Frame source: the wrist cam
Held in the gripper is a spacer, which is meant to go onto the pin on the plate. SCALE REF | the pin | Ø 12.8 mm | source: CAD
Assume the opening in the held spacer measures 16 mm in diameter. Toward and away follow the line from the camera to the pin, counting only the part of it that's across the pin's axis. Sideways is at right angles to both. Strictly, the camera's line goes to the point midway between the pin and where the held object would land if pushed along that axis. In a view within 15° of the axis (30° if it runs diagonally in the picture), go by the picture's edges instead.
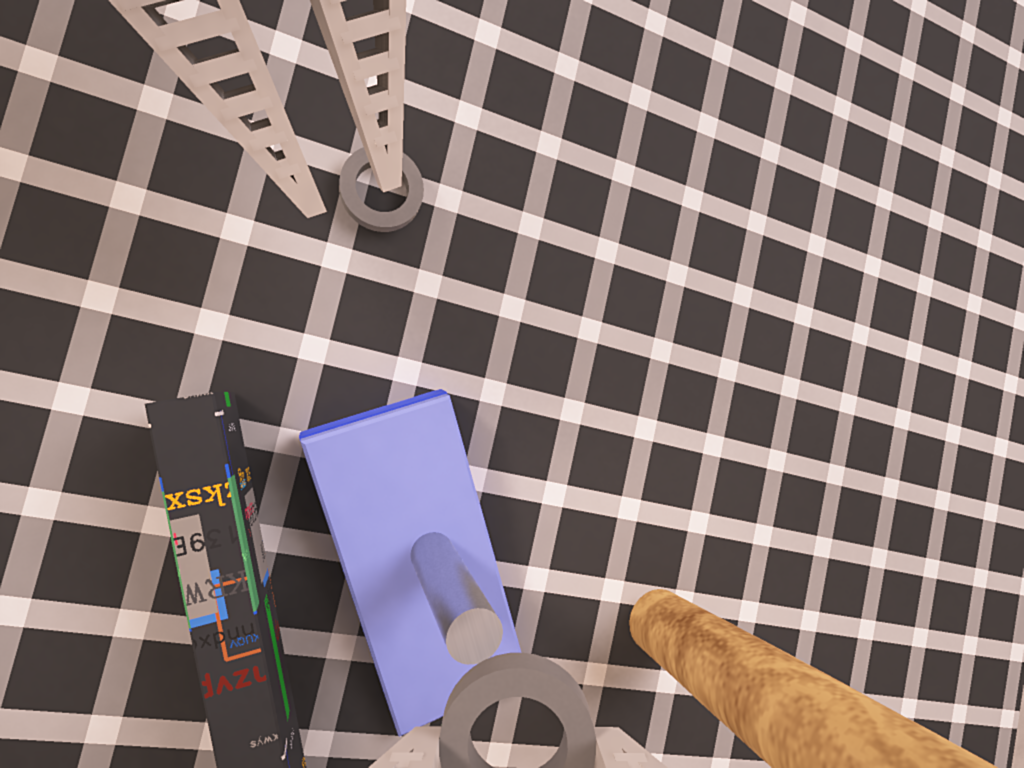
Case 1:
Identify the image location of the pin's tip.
x=474, y=636
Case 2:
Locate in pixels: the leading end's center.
x=516, y=725
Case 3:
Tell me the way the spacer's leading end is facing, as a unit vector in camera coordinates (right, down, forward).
[-0.01, -0.01, 1.00]
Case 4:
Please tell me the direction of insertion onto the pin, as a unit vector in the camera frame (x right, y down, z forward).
[-0.32, -0.10, 0.94]
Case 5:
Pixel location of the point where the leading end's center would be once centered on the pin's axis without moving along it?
x=521, y=727
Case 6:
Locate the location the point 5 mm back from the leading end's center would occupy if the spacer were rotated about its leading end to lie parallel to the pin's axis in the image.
x=527, y=745
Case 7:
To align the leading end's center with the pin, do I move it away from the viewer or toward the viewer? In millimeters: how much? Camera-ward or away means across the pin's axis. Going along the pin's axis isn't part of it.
0.9 mm away
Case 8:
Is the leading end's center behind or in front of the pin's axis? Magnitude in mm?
0.9 mm in front
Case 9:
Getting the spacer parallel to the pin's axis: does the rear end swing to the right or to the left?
Right
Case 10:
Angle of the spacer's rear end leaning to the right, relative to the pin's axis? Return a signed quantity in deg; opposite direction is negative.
-14
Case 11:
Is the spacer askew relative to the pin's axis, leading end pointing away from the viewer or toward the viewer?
Away
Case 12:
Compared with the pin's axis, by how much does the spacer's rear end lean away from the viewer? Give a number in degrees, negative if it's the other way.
-13
